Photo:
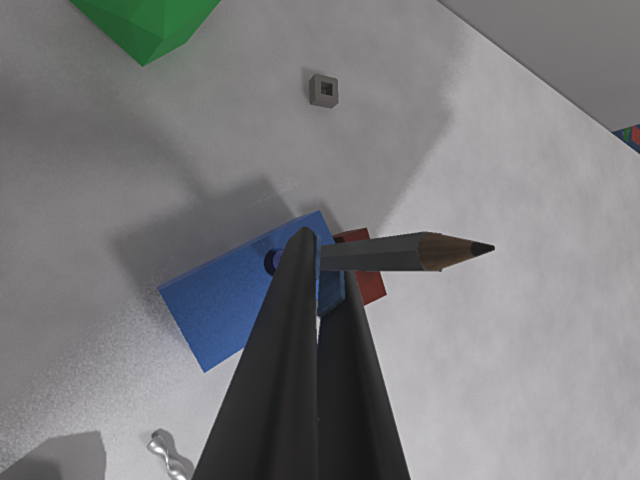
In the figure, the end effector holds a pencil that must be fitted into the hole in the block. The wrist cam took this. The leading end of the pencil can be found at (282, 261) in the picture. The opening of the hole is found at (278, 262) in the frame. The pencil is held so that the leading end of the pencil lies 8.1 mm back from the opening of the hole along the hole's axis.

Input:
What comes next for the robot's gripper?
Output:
It's lined up and straight, so guide it straight in.
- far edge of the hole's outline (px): (291, 261)
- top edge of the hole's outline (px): (277, 248)
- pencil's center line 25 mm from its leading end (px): (303, 259)
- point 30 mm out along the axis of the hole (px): (302, 261)
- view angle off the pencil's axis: 20 degrees
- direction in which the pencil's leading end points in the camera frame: [-0.45, 0.08, 0.89]
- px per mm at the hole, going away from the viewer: 2.0
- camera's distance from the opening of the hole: 17.1 cm
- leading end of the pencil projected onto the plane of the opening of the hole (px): (276, 261)
